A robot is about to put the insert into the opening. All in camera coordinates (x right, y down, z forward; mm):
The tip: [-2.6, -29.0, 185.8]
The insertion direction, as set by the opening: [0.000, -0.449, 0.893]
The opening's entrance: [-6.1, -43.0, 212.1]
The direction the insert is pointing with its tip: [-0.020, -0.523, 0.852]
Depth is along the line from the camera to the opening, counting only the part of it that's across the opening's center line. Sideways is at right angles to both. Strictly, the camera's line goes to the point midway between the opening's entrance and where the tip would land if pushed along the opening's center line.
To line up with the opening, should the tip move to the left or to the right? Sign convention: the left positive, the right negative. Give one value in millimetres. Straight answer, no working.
3.5
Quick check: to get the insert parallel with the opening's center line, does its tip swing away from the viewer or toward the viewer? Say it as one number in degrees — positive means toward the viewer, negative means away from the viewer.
-4.8
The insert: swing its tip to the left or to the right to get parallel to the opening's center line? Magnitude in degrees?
right, 1.5 degrees
